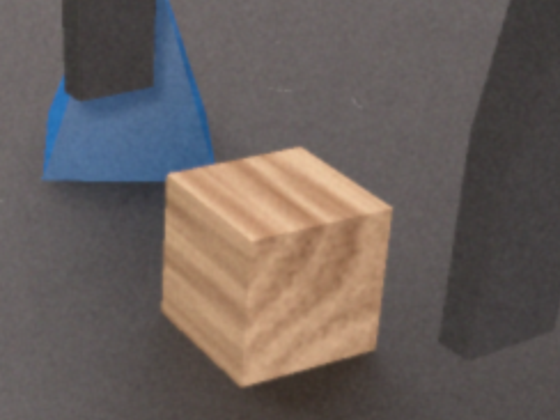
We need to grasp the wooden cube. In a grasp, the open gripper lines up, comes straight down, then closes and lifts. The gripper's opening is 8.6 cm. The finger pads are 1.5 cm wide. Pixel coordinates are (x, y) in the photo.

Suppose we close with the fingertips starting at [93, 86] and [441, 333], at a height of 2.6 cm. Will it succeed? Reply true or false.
false
